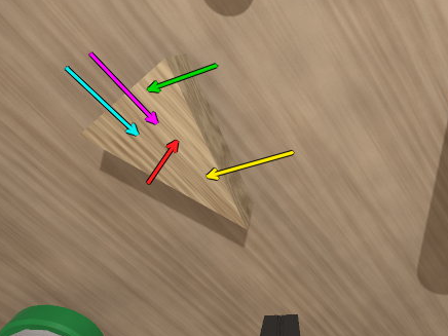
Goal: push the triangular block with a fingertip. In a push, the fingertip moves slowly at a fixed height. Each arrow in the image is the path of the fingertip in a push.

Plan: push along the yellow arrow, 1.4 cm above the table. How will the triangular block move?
It slides, and turns clockwise by about 30° (seen from above).
